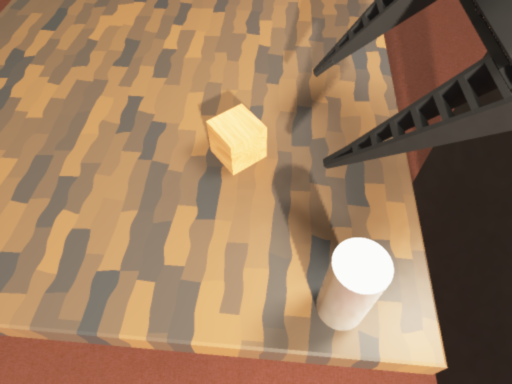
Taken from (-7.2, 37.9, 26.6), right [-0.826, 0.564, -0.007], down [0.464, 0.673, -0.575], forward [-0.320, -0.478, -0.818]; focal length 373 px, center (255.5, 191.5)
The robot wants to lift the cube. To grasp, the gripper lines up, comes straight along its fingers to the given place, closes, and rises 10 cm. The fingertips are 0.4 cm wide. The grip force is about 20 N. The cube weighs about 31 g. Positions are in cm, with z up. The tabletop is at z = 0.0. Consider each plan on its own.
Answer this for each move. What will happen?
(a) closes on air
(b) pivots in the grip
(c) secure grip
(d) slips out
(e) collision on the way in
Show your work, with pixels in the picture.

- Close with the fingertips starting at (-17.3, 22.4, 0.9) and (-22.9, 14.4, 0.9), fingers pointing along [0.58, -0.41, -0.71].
Open fingertips: (253, 188) and (255, 108)
Their height above the table: 0.9 cm
Way in: clear.
The fingers overlap it by 1.7 cm from their tips.
They meet a corner or a slope.
That's too steep for friction to hold.
Answer: d

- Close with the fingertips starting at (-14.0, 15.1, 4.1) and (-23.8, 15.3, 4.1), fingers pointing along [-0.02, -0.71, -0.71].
Open fingertips: (172, 126) and (268, 84)
Their height above the table: 4.1 cm
Way in: clear.
Between the pads: nothing. They close 0.4 cm to the side of it.
Answer: a

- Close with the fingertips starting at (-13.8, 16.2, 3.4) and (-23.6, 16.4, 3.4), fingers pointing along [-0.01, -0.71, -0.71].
Open fingertips: (177, 140) and (273, 97)
Their height above the table: 3.4 cm
Way in: clear.
The fingers overlap it by 0.7 cm from their tips.
Width at the pads: 3.7 cm
Once gripped, the pads press on it head-on.
Weight: about 31 g
Center of mass: (237, 139)
The pads can hold that.
Answer: c

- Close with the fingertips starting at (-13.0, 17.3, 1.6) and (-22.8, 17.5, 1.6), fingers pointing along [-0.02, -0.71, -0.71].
Open fingertips: (178, 166) and (272, 121)
Their height above the table: 1.6 cm
Way in: clear.
The fingers overlap it by 3.1 cm from their tips.
Width at the pads: 3.7 cm
Once gripped, the pads press on it head-on.
Weight: about 31 g
Center of mass: (237, 139)
The pads can hold that.
Answer: c

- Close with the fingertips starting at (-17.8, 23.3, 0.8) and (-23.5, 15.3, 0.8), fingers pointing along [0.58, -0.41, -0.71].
Open fingertips: (264, 193) and (265, 112)
Their height above the table: 0.8 cm
Way in: clear.
The fingers overlap it by 0.3 cm from their tips.
They meet a corner or a slope.
That's too steep for friction to hold.
Answer: d
